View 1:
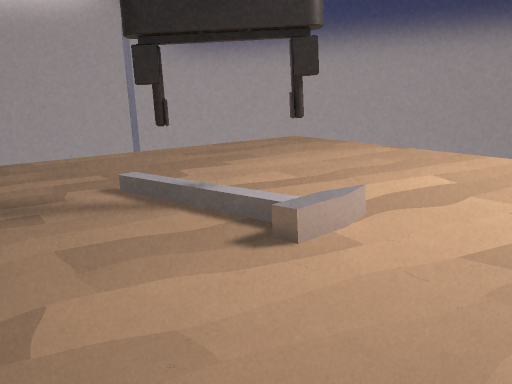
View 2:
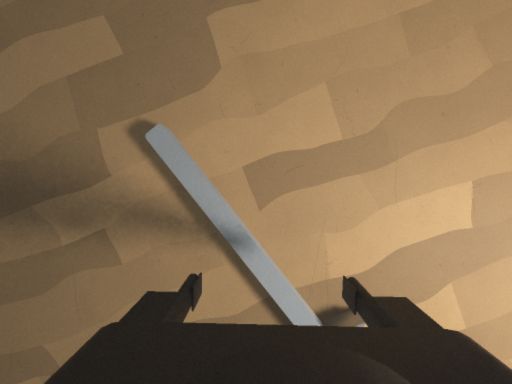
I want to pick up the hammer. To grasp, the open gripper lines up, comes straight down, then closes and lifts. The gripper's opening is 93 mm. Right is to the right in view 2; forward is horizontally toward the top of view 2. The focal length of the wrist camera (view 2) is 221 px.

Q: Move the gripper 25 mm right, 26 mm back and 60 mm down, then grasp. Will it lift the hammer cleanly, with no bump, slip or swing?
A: Yes.
